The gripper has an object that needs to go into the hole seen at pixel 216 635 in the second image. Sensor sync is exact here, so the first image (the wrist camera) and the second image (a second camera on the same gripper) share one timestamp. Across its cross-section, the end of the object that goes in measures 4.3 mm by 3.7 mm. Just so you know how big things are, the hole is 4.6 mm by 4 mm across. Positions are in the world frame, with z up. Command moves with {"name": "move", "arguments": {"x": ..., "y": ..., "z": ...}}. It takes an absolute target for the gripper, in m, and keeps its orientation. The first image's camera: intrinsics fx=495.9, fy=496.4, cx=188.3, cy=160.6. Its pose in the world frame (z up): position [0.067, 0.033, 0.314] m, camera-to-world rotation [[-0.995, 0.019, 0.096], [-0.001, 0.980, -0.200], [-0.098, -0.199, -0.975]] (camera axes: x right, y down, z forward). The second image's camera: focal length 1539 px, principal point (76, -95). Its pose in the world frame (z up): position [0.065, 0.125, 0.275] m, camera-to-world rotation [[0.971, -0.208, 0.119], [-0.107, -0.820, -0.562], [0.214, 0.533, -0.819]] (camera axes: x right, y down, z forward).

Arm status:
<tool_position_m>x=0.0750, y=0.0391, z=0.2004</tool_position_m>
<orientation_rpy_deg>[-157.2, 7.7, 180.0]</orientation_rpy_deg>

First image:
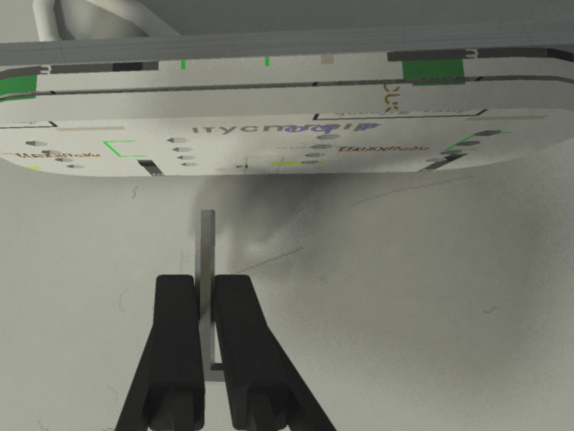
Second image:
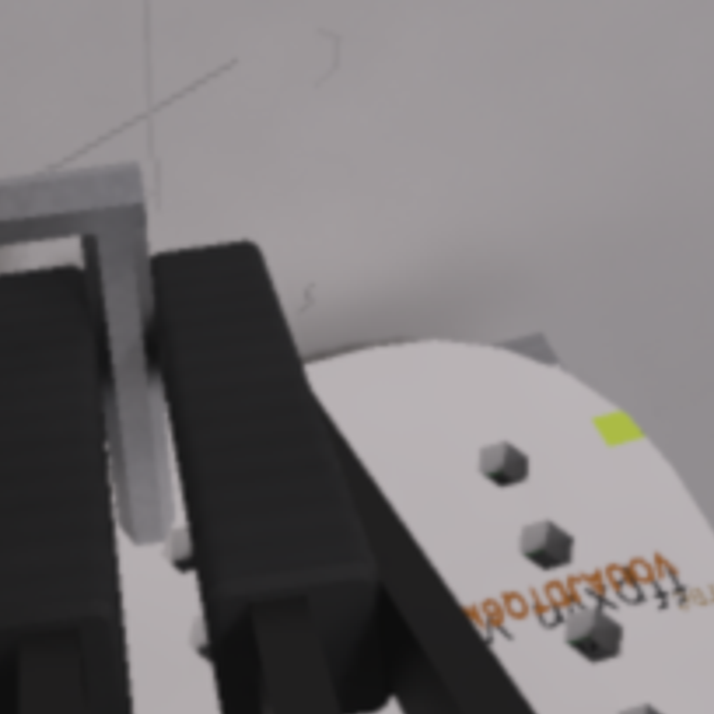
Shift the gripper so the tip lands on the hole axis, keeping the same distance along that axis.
{"name": "move", "arguments": {"x": 0.0787, "y": 0.0391, "z": 0.2040}}
